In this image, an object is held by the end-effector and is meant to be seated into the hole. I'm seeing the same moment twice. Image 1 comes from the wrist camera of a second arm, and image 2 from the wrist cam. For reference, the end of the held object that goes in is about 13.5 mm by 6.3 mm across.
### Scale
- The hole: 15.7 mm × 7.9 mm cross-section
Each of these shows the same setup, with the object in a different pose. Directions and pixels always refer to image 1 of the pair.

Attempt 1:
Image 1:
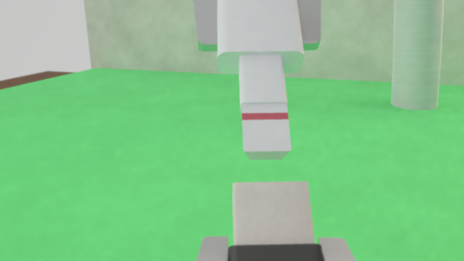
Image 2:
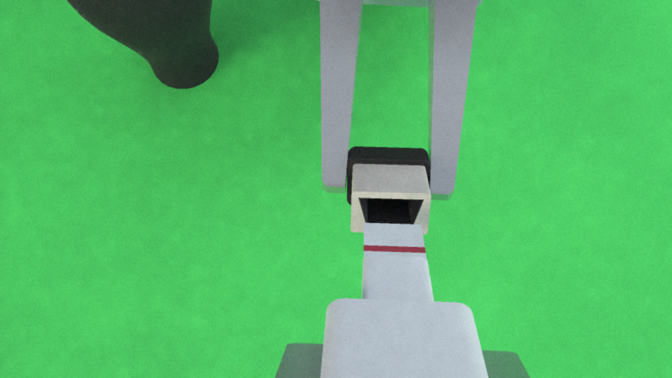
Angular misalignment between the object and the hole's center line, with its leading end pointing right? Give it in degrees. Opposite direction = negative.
0

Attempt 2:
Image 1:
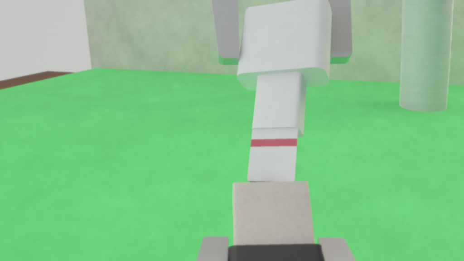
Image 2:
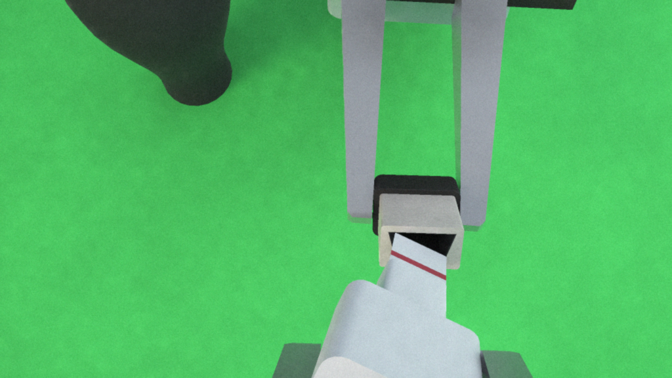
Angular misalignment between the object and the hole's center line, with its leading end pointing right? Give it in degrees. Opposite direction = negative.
-9

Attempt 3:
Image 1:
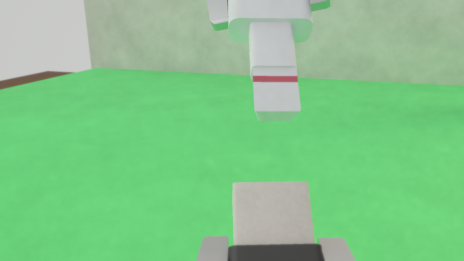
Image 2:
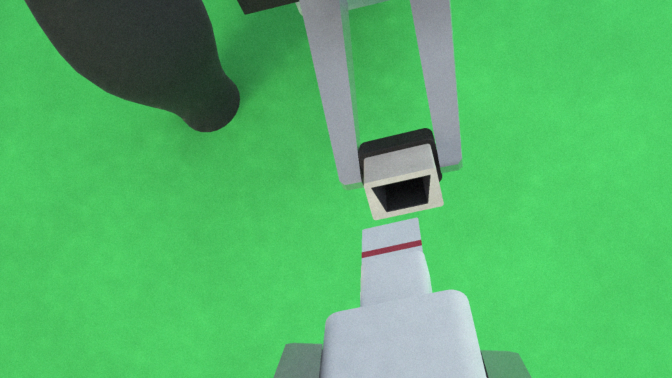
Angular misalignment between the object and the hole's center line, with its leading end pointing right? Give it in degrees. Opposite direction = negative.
0

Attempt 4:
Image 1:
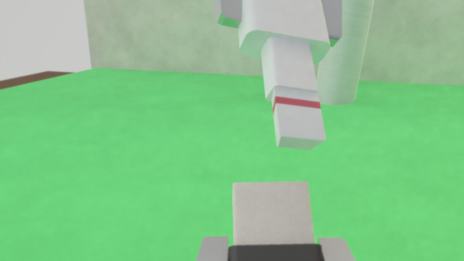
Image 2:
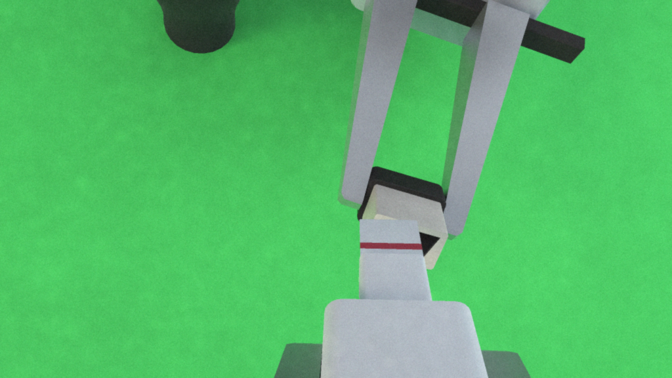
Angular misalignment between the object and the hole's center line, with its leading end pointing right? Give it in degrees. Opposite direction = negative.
2

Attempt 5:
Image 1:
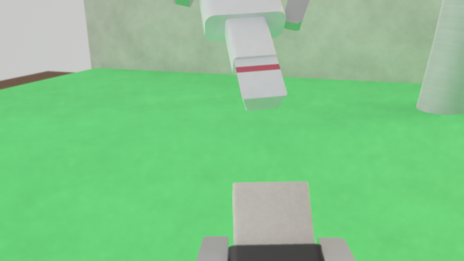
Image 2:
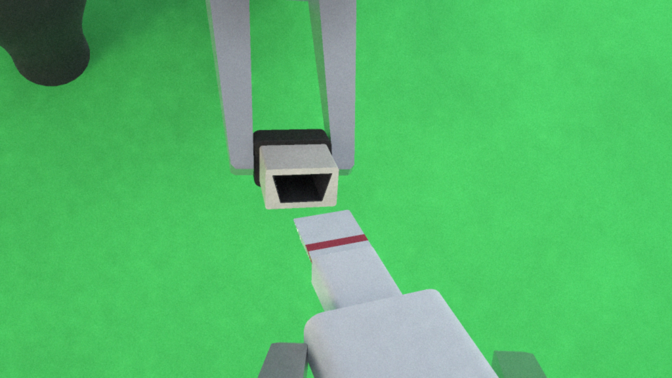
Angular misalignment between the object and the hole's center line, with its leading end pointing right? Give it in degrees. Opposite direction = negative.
8

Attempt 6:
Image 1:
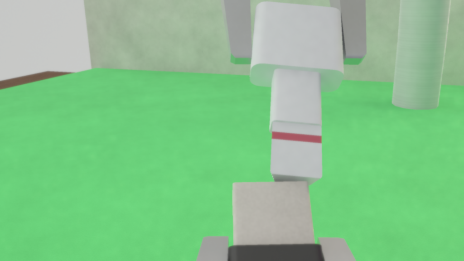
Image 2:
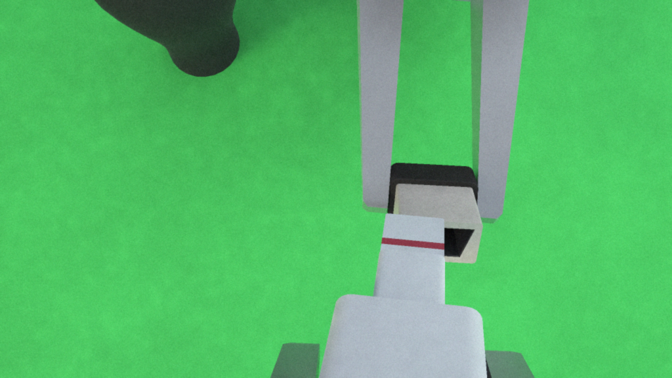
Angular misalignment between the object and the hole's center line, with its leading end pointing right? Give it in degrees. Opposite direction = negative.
-6
